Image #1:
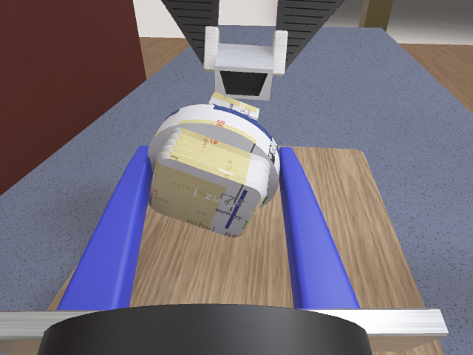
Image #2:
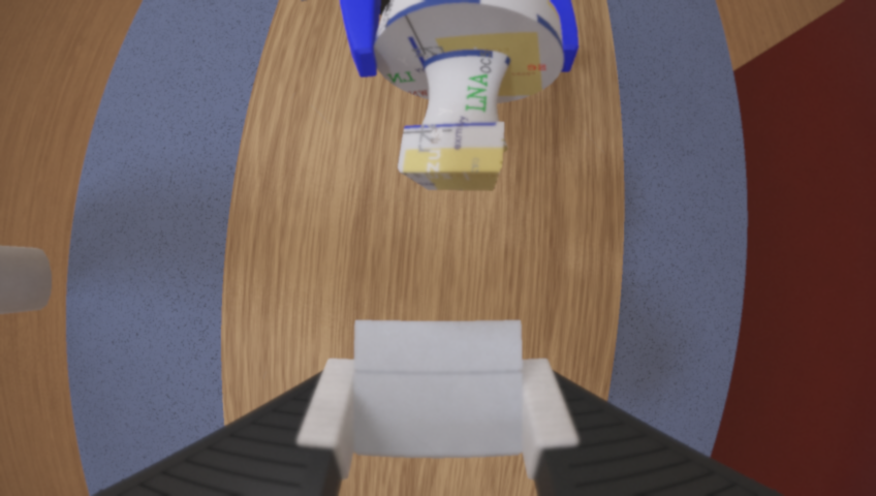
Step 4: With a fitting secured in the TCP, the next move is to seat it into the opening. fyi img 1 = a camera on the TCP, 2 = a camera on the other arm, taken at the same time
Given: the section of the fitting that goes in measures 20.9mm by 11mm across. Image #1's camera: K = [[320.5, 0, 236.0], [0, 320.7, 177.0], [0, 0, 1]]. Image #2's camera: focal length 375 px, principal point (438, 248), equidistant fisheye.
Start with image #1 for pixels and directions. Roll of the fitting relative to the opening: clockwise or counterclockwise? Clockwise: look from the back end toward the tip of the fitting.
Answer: clockwise
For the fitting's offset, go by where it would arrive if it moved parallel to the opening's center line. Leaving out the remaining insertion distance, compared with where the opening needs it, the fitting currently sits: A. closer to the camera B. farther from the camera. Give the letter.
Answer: A
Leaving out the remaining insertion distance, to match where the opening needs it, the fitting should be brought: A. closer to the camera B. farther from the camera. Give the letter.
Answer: B
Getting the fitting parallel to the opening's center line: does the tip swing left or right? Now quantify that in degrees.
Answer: left, 6 degrees
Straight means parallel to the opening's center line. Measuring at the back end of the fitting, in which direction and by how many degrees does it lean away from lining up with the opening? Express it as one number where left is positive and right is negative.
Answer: +6°
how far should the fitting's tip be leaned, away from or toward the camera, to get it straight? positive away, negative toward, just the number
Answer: -6°
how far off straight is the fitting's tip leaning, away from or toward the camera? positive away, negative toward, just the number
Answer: +6°
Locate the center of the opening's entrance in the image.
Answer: (243, 83)
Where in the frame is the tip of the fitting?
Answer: (233, 110)
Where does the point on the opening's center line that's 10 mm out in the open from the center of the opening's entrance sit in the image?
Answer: (242, 95)
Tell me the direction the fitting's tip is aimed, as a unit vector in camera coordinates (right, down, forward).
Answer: [0.16, -0.66, 0.73]
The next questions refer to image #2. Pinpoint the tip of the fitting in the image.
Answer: (454, 181)
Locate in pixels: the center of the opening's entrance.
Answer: (438, 326)
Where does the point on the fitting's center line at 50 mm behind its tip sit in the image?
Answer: (471, 10)
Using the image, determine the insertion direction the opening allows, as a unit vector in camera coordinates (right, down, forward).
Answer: [0.00, 0.96, -0.29]
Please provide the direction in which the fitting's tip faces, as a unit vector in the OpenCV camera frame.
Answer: [-0.11, 0.98, -0.18]
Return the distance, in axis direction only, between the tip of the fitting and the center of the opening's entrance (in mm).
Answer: 28.6 mm
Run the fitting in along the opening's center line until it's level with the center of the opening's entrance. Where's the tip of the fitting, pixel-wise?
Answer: (456, 323)
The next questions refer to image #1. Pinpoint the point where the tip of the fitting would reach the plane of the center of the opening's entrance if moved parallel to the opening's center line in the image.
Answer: (236, 75)
